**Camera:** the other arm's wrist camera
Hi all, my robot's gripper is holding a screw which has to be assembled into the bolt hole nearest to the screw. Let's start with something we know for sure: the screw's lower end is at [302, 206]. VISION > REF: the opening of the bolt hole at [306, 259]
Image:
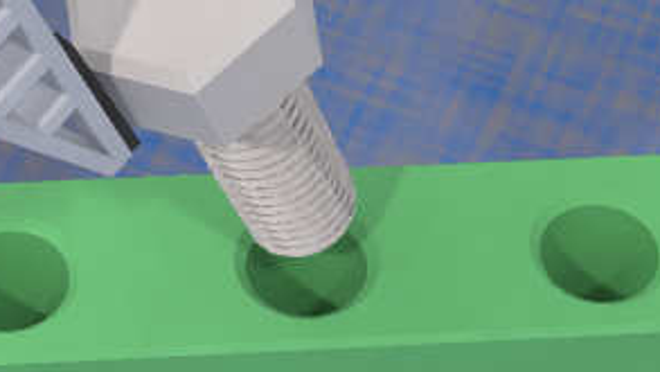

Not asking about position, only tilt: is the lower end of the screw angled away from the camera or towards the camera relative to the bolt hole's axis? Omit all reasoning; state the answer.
Away

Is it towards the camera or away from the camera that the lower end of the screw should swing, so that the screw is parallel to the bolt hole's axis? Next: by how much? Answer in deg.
14 deg towards

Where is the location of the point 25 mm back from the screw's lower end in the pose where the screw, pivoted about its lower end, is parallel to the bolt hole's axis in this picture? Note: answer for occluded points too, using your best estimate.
[304, 104]

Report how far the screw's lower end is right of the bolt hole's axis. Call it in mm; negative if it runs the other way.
-1.1

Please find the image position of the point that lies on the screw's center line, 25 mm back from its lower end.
[264, 137]

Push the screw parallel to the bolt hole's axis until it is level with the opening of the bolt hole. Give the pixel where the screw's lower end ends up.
[301, 240]

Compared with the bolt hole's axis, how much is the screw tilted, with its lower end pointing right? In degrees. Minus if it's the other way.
15

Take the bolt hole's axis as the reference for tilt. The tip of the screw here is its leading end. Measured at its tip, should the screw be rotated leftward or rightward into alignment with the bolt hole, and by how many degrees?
Leftward, 15°

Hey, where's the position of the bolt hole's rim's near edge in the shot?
[305, 309]

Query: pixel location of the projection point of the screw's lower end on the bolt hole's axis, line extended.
[307, 225]

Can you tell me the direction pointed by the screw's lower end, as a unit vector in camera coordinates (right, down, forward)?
[0.23, 0.22, 0.95]

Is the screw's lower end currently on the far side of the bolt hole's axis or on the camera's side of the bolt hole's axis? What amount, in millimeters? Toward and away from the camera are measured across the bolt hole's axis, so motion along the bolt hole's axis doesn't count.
4.2 mm to the far side

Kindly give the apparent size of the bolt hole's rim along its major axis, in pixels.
122

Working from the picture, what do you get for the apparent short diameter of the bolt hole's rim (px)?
98
